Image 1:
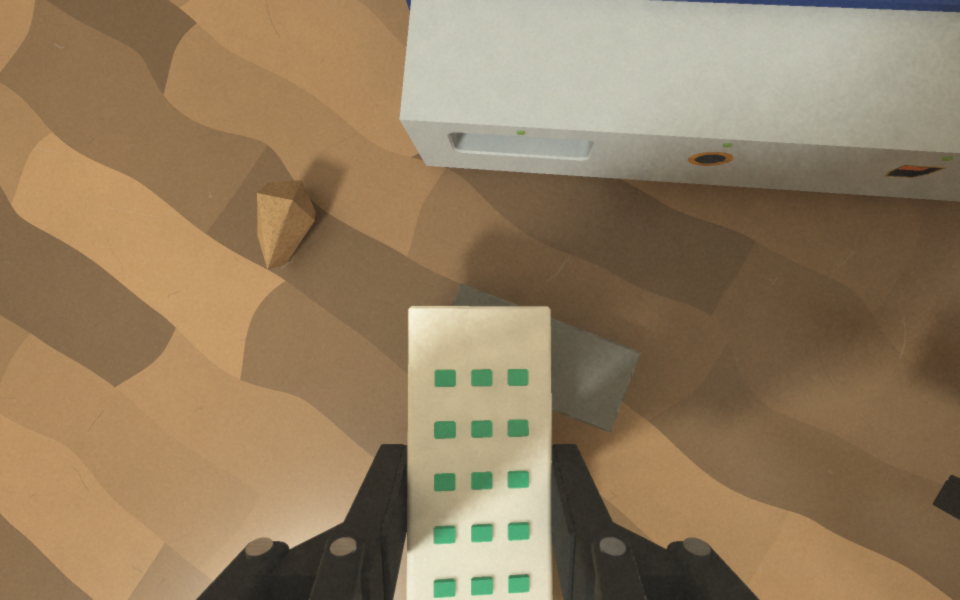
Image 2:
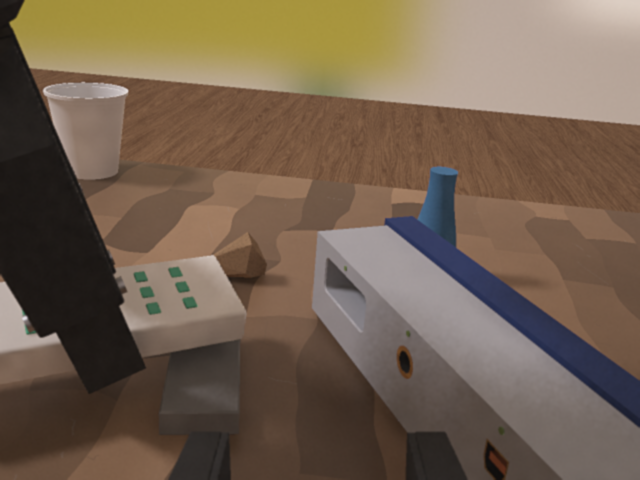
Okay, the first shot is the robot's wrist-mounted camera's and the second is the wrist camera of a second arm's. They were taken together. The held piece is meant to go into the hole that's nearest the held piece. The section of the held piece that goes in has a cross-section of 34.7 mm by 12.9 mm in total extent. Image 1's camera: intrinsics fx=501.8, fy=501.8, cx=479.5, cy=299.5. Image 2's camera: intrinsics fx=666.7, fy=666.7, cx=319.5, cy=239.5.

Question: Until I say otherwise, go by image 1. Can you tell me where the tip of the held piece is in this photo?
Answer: [478, 307]

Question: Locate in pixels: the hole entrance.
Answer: [520, 147]

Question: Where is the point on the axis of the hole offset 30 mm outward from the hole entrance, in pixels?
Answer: [510, 263]

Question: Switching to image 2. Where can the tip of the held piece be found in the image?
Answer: [228, 295]

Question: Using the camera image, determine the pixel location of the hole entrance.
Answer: [343, 293]

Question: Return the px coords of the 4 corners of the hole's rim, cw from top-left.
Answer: [326, 256], [366, 298], [362, 333], [324, 288]

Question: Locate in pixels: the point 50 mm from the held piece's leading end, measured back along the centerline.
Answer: [80, 318]

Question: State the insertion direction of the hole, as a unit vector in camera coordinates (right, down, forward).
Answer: [0.93, -0.08, 0.37]

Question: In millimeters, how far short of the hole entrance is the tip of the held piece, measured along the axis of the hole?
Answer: 41.8 mm

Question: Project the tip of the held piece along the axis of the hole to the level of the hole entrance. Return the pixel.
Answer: [336, 282]

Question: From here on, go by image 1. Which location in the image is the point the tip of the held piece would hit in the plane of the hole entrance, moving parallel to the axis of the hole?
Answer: [493, 144]

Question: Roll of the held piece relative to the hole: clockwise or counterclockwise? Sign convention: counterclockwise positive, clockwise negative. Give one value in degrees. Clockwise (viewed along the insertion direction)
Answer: -11

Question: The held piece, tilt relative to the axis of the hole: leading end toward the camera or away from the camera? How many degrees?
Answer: away, 1°

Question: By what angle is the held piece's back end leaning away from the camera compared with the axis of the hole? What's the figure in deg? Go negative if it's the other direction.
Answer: -1

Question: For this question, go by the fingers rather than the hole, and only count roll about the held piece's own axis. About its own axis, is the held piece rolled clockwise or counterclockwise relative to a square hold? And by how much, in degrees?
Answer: clockwise, 7°

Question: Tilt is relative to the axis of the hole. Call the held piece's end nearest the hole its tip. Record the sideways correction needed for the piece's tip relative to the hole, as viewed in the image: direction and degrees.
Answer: Right, 5°

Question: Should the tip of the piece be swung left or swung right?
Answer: It should be swung right.
